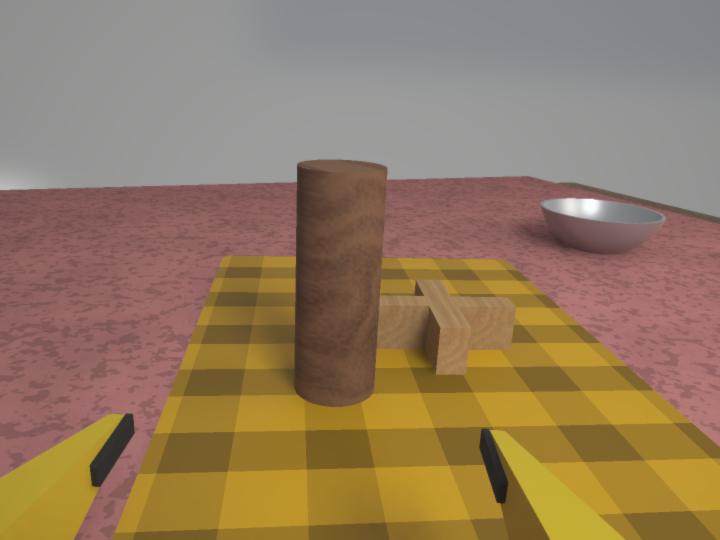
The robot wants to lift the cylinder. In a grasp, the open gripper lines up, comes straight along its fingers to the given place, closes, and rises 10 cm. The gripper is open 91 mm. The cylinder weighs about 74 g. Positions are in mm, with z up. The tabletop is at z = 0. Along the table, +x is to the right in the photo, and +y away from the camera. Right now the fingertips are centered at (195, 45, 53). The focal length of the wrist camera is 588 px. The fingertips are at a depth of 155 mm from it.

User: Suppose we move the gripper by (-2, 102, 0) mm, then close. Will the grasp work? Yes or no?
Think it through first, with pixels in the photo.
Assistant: Open fingertips: (217, 289) and (430, 298)
Their height above the table: 53 mm
Way in: clear.
The fingers overlap it by 2 mm from their tips.
They only catch its edge, so the first finger pushes it aside.
Answer: No

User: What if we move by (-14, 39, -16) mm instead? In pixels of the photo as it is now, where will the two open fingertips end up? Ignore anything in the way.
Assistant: (139, 398) and (411, 410)

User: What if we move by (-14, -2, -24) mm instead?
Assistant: (88, 501) and (421, 514)

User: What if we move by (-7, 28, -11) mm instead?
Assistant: (148, 402) and (437, 415)
